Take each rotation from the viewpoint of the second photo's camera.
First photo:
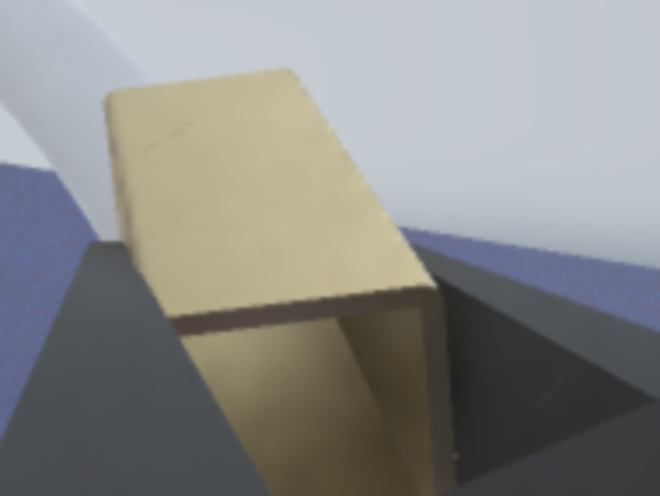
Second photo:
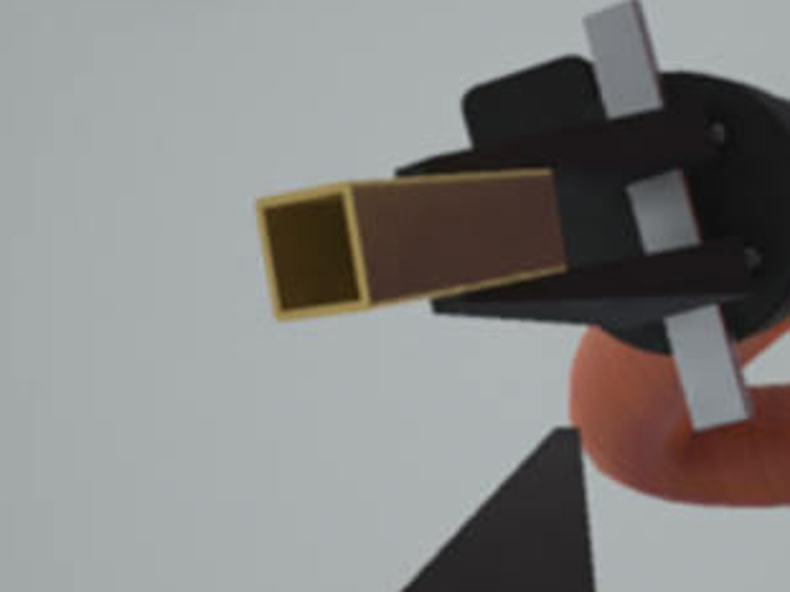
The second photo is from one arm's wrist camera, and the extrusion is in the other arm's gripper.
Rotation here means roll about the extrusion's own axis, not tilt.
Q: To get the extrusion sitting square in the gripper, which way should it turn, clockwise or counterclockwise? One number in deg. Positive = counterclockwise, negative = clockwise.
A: 8
